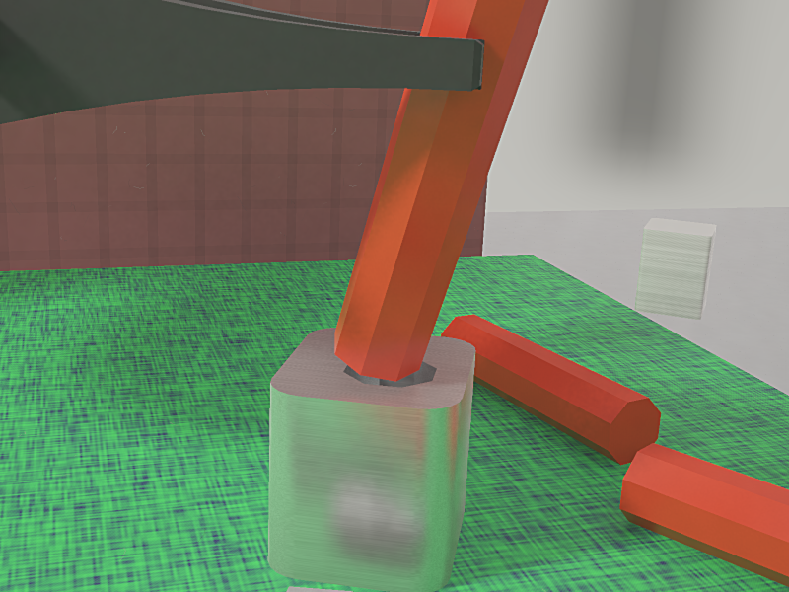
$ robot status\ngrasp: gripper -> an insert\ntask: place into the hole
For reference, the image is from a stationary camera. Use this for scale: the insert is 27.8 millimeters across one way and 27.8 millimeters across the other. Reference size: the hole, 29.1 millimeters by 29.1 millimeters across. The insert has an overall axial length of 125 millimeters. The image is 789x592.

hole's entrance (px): (390, 370)
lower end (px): (376, 351)
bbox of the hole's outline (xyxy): [344, 354, 436, 386]
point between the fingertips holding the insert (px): (487, 62)
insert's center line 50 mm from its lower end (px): (418, 219)
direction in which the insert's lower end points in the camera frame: [-0.26, 0.81, 0.53]
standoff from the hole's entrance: 7.3 mm
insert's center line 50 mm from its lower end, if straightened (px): (383, 198)
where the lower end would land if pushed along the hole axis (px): (375, 372)

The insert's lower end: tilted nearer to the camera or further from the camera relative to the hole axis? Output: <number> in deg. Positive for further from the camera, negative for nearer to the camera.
+17

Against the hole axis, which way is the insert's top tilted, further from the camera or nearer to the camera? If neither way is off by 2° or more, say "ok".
nearer

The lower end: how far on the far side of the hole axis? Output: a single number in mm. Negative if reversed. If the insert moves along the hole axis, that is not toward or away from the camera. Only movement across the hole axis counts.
-2.9

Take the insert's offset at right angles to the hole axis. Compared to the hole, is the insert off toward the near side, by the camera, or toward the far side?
Toward the near side, 2.9 mm.

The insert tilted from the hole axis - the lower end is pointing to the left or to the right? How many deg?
left, 12°

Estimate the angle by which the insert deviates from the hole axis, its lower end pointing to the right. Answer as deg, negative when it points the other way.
-12
